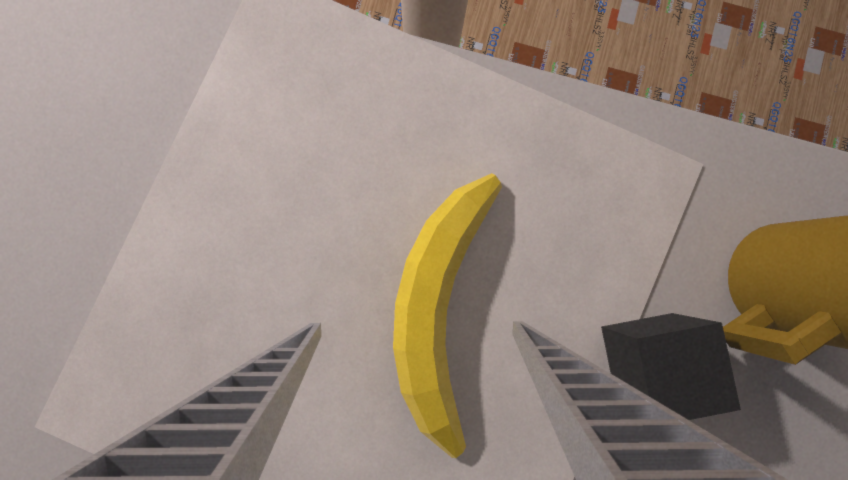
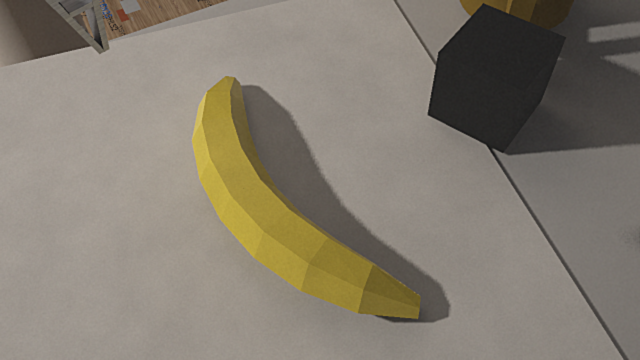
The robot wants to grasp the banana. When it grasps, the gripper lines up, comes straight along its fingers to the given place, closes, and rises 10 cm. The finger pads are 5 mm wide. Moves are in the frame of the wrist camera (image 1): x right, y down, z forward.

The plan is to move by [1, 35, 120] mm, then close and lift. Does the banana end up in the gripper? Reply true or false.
true
